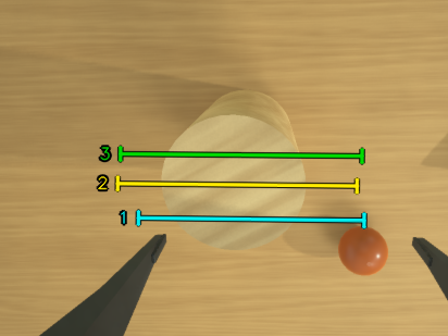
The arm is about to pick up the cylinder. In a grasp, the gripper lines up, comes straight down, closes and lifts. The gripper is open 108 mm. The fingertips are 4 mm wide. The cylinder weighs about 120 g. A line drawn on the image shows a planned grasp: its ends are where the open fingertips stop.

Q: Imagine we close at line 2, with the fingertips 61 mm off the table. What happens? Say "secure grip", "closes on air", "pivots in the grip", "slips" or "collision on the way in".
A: secure grip
